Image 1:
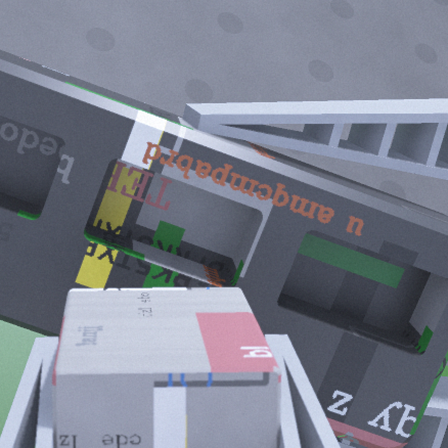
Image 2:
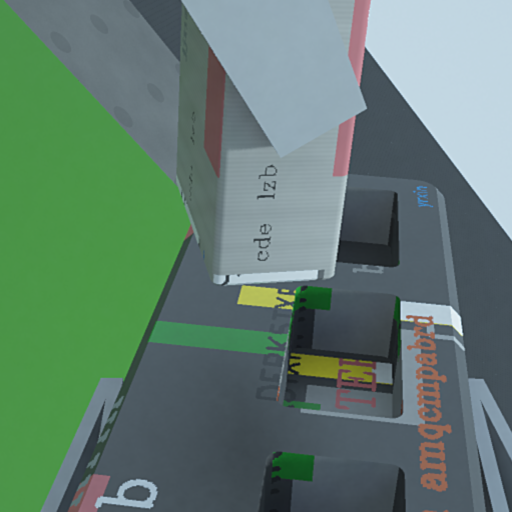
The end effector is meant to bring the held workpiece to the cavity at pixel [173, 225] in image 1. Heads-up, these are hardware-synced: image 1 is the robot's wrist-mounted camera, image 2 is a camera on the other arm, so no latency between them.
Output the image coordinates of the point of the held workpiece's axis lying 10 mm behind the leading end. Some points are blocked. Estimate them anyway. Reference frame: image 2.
(254,148)
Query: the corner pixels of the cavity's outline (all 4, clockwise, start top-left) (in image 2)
(296,284), (400,294), (403,419), (275,405)
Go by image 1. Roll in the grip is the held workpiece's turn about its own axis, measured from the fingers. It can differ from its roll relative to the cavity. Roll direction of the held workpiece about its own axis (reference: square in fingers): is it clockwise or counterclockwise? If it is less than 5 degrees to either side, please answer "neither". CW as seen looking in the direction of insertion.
neither
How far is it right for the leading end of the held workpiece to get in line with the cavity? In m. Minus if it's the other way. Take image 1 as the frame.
0.0050
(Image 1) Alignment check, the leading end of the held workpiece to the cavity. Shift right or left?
Right
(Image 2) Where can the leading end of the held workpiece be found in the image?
(248,227)
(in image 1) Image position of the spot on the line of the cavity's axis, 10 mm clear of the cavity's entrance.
(176,240)
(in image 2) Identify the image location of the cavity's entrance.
(344,344)
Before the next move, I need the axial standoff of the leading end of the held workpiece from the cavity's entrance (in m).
0.0161 m
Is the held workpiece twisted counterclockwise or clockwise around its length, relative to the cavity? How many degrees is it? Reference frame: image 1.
Counterclockwise, 20.6 degrees
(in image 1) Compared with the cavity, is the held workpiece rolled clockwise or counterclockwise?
Counterclockwise
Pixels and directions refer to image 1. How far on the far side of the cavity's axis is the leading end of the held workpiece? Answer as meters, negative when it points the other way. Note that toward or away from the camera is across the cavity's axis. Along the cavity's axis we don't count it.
0.0117
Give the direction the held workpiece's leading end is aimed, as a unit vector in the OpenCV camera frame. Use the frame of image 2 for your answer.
[-0.08, 0.87, 0.48]
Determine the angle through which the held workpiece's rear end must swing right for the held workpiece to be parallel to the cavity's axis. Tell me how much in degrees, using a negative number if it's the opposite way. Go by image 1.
-1.0
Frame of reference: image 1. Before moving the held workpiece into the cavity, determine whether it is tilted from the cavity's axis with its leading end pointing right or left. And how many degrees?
Left, 1.0 degrees
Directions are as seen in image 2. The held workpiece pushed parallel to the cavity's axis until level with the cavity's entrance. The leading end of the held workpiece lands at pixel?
(243,339)
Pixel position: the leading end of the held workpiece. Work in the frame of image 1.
(155,331)
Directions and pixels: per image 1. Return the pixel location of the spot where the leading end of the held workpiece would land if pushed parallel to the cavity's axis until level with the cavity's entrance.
(152,296)
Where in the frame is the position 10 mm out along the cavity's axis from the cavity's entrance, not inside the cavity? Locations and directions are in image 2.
(351,277)
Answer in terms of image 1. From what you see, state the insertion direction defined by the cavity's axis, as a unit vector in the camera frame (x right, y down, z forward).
[-0.01, -0.18, 0.98]
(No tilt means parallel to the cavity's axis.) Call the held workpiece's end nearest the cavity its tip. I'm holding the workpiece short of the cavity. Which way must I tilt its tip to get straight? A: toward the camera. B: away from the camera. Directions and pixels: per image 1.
A
